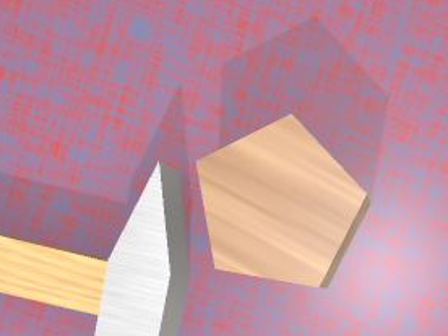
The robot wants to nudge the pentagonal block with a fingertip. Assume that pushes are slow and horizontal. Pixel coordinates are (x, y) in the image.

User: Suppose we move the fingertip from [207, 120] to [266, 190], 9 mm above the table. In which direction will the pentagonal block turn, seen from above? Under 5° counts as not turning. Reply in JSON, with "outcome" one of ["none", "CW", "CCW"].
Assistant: {"outcome": "none"}
